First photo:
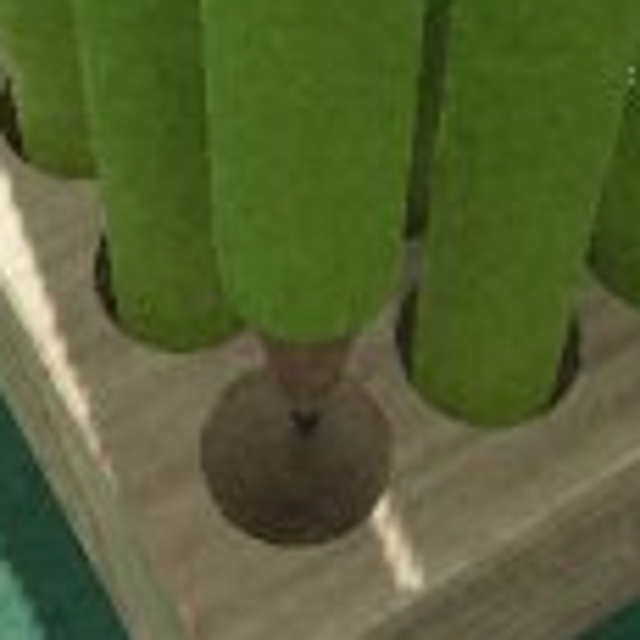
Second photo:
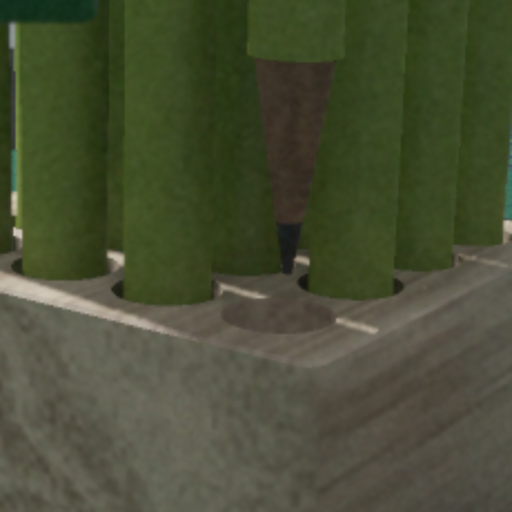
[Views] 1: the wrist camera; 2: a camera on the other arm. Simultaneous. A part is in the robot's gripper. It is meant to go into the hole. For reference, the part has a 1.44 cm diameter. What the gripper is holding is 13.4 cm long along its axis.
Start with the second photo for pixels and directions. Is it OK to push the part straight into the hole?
Yes. It's lined up and straight, so slide it straight in.
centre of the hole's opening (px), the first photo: [296, 450]
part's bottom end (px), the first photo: [305, 430]
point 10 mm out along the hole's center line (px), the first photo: [296, 407]
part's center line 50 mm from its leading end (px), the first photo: [310, 151]
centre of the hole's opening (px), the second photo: [278, 315]
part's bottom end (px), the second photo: [287, 273]
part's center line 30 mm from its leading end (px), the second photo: [294, 82]
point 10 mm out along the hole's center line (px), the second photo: [280, 253]
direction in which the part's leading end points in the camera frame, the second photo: [-0.05, 0.96, 0.26]
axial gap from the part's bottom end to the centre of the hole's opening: 7 mm
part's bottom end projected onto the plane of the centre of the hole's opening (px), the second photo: [286, 316]
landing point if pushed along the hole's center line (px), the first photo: [305, 459]
